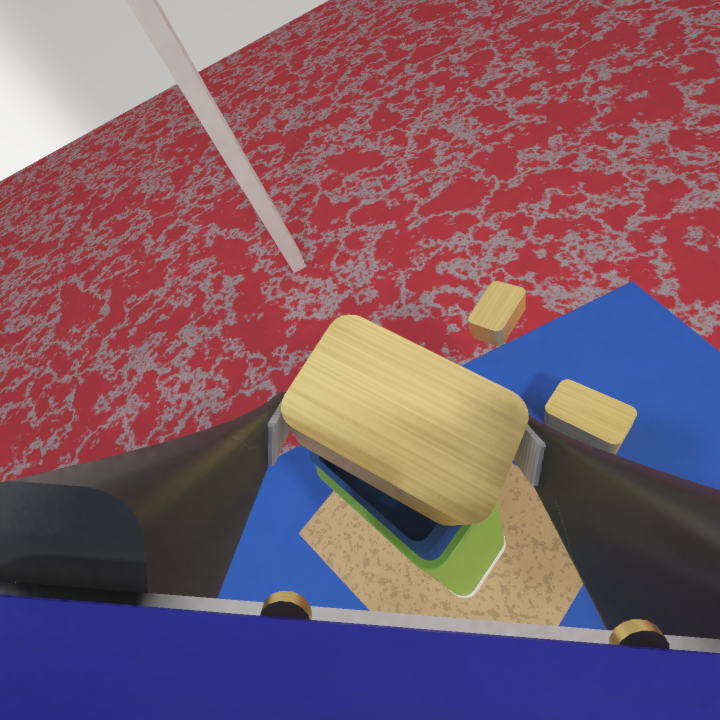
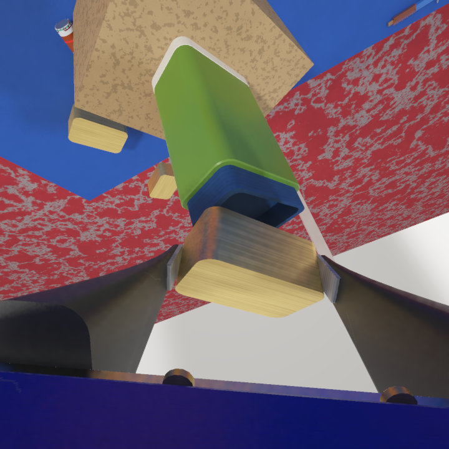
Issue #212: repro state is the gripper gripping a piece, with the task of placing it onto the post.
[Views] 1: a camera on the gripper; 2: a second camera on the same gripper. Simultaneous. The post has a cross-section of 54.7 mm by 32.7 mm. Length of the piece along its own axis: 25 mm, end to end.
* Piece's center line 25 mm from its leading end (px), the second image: (248, 292)
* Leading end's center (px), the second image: (248, 244)
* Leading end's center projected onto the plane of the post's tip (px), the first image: (403, 444)
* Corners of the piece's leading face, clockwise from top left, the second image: (210, 201), (321, 244), (276, 274), (180, 244)
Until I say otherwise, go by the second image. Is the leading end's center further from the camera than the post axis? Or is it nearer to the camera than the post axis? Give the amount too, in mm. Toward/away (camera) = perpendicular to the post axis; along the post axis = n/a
Further, 4.1 mm
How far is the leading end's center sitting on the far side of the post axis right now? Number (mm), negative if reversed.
4.1
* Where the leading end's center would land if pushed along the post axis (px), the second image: (241, 225)
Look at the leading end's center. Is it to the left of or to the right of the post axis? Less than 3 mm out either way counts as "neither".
Left
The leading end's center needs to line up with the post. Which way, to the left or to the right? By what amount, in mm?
Right, 6.2 mm
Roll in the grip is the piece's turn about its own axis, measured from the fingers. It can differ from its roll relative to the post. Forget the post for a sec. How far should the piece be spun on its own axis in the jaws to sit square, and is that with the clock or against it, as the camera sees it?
25 degrees against the clock
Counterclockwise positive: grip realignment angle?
+25°
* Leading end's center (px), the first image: (395, 431)
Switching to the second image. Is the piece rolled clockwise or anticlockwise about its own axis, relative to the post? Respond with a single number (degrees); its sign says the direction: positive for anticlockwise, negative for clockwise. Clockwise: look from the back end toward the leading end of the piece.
12
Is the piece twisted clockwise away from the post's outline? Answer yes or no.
No
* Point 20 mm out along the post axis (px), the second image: (266, 254)
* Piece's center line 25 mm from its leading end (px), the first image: (404, 409)
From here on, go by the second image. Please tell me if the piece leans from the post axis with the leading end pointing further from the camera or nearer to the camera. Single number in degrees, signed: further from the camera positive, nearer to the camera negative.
16
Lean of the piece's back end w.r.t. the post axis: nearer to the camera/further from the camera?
Nearer
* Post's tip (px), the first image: (388, 461)
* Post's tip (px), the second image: (252, 217)
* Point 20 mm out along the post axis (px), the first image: (371, 438)
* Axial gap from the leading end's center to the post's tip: 11.3 mm
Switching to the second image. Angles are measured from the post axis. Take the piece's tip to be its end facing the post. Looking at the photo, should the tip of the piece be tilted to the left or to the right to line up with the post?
To the left.
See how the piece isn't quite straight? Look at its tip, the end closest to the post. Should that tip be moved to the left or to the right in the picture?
Left
